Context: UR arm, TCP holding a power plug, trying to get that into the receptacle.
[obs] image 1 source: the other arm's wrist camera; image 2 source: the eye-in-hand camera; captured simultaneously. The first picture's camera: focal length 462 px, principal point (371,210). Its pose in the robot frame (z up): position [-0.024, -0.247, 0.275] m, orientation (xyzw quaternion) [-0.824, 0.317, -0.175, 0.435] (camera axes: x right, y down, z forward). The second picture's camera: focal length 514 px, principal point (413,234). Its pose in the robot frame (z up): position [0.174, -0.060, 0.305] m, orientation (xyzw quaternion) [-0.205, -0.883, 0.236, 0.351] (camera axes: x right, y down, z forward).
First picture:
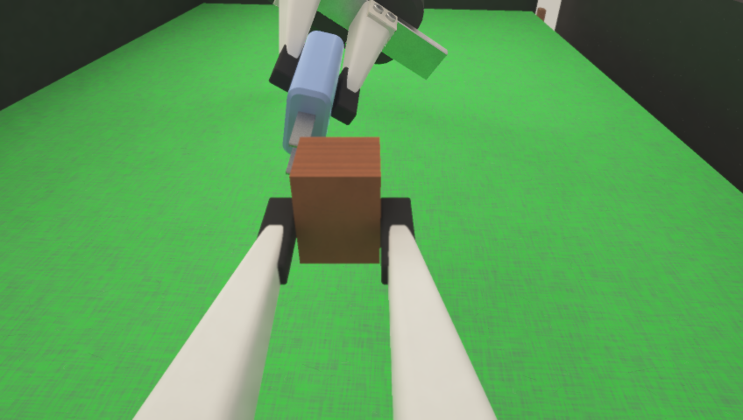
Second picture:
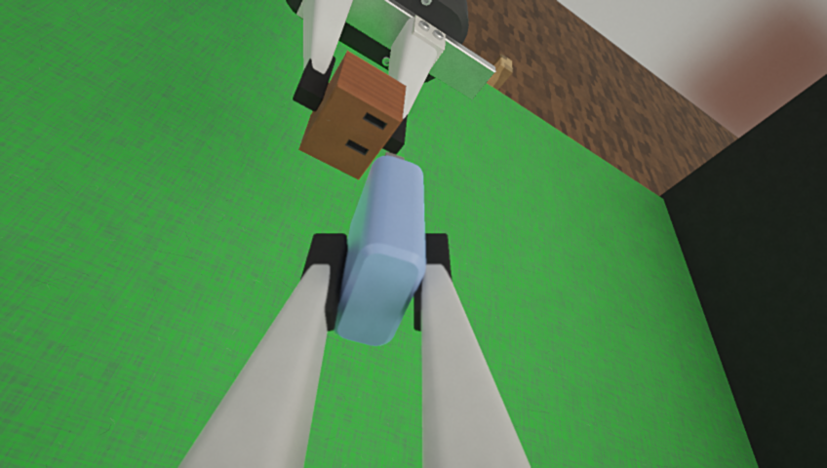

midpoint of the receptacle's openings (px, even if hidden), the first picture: (327,168)
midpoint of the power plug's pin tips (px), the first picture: (296,161)
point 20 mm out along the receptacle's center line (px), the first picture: (331,139)
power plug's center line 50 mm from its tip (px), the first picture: (317,83)
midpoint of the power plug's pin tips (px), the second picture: (388,172)
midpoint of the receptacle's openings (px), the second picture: (365,134)
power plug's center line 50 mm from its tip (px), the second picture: (379,263)
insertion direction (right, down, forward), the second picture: [0.05, -0.71, 0.71]
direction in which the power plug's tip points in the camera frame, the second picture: [0.00, -0.57, 0.82]
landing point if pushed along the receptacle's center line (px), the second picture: (390,155)
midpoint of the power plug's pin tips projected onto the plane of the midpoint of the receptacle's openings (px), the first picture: (292,176)
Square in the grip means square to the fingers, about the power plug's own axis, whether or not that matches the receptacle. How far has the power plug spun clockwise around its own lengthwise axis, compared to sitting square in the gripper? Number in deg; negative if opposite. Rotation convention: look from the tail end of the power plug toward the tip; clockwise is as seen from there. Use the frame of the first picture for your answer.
20
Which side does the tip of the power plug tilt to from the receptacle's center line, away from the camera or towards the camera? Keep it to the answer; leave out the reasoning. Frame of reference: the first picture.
away
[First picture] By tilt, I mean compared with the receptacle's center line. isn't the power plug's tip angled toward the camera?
no
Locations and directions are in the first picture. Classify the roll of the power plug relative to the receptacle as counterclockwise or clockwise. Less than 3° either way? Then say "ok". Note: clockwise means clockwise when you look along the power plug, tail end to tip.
counterclockwise
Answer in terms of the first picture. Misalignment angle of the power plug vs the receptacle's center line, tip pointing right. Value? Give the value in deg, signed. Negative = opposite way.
-1
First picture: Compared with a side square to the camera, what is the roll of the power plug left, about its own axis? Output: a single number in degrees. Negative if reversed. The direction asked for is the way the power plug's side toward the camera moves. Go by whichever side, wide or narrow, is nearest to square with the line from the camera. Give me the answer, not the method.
6
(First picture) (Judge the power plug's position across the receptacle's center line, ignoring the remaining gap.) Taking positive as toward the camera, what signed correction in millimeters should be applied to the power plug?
+5.5 mm
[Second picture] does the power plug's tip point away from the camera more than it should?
yes
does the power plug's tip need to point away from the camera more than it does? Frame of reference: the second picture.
no
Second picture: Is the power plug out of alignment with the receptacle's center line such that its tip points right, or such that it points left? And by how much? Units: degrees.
0°
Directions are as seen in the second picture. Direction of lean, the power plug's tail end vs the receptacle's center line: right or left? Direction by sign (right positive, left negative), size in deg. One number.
0
